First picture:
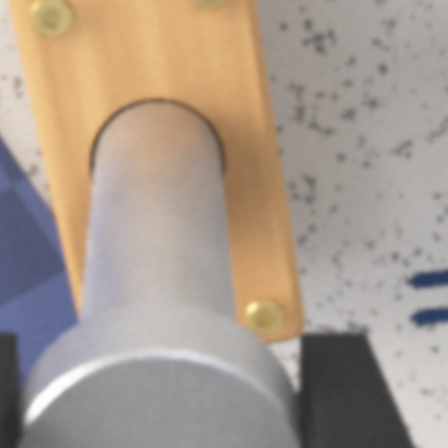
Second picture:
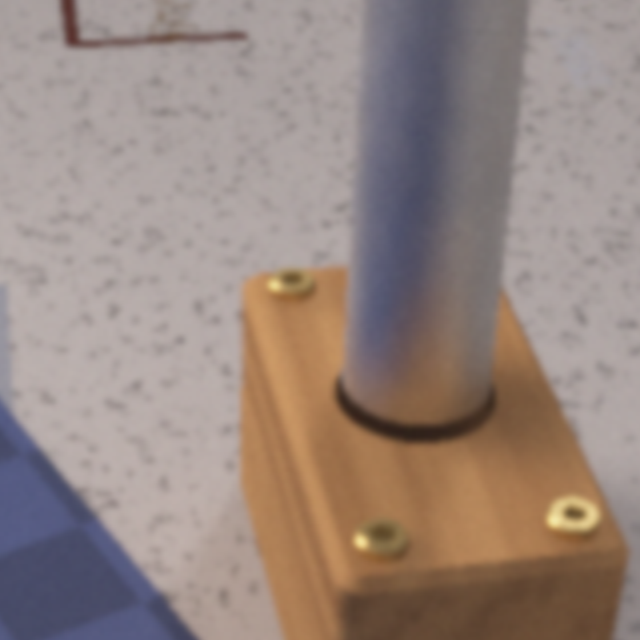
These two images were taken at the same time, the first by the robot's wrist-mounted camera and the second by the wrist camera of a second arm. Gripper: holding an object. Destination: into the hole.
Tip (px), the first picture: (157, 161)
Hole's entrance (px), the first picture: (157, 163)
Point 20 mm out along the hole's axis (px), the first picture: (157, 220)
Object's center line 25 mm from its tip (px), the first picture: (158, 234)
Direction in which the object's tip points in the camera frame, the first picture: [0.00, -0.43, 0.90]
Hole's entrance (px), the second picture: (415, 393)
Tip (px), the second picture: (416, 379)
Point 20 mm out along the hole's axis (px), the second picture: (427, 242)
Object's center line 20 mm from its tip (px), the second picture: (428, 228)
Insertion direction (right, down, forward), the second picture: [0.00, 0.71, 0.71]
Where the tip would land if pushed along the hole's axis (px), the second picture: (415, 389)
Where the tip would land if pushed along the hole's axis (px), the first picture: (157, 158)
